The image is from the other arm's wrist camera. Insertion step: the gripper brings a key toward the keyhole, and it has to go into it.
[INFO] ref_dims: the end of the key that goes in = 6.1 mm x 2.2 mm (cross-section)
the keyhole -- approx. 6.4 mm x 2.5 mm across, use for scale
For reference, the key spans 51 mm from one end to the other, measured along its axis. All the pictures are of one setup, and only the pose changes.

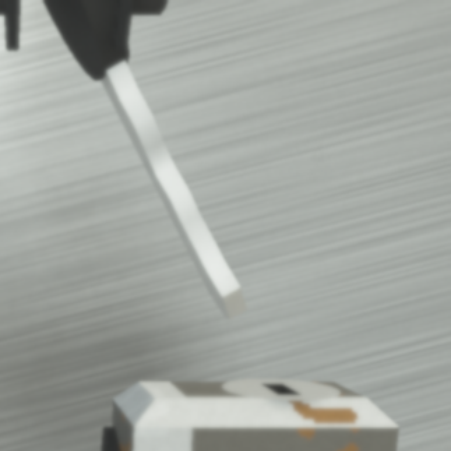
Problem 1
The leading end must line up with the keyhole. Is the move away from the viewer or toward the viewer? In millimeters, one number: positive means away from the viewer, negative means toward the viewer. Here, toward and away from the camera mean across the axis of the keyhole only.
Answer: -6.4

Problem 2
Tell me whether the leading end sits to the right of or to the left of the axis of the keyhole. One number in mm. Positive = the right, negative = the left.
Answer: -5.1

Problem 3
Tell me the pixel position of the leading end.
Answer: [236, 313]

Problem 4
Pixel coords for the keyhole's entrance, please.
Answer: [280, 389]

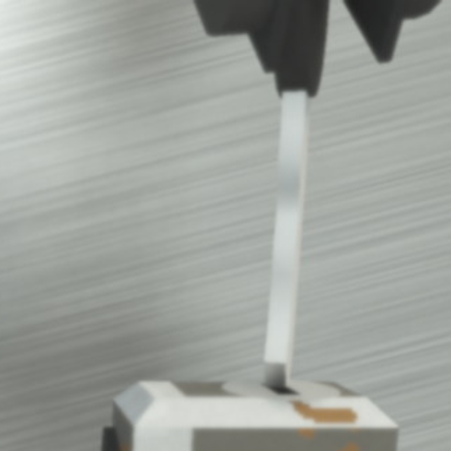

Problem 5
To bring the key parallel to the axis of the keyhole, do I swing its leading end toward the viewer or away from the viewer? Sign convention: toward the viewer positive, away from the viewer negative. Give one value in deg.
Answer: 0

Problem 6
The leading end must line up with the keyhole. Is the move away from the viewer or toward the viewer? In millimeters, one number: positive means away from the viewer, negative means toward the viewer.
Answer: -1.4

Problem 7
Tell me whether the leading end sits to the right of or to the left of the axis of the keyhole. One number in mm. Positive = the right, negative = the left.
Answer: -0.4

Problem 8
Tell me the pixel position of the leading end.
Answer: [276, 385]

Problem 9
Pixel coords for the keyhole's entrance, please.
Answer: [280, 389]

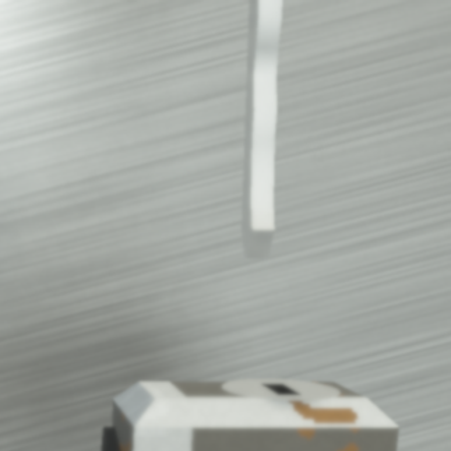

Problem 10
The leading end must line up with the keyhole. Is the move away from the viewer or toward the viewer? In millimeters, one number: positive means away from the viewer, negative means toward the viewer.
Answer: -1.3

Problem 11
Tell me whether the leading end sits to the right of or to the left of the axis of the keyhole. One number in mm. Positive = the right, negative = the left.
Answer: -3.3

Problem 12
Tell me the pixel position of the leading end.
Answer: [256, 257]

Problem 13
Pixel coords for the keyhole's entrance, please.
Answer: [280, 389]

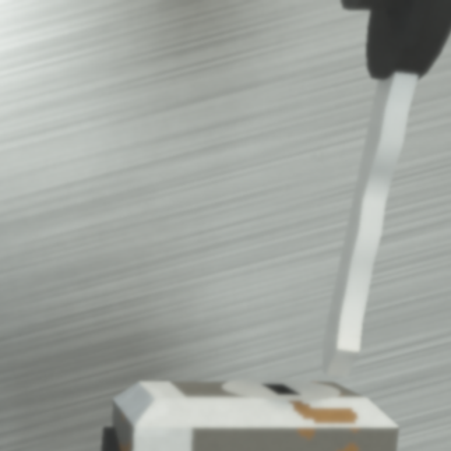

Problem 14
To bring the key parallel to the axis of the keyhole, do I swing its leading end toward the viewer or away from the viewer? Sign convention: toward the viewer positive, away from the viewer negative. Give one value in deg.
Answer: -3

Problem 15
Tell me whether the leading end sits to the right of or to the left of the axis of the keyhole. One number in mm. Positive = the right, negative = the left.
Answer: 5.3

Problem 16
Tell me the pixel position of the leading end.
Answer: [334, 374]

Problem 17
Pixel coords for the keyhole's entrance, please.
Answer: [280, 389]

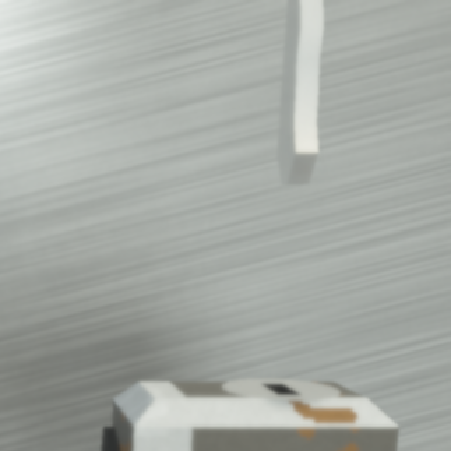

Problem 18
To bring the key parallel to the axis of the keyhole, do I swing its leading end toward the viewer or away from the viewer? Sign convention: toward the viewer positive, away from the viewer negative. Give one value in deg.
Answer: 0

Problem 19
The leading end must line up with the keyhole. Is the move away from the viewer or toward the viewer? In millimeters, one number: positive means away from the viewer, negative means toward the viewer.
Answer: 0.0

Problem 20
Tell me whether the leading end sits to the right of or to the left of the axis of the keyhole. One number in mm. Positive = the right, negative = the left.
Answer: 0.0

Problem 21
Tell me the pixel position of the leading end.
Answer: [294, 183]

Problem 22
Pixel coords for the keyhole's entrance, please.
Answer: [280, 389]

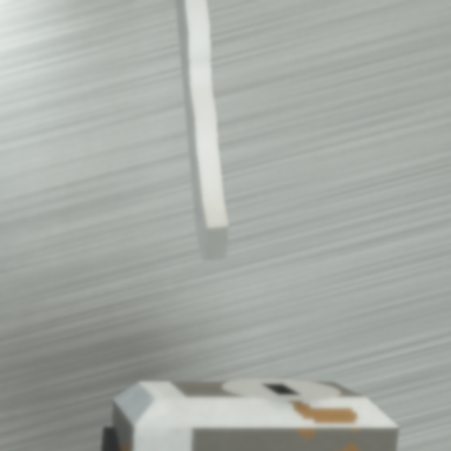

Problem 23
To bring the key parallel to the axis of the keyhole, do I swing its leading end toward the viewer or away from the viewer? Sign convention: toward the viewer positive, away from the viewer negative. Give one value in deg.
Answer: -8

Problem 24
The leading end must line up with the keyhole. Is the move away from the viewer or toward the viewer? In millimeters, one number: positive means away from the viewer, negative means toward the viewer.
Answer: -2.9

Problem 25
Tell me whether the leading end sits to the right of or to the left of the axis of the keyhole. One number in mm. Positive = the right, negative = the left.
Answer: -7.7

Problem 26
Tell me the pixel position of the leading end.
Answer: [214, 258]

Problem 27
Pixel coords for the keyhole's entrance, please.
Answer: [280, 389]
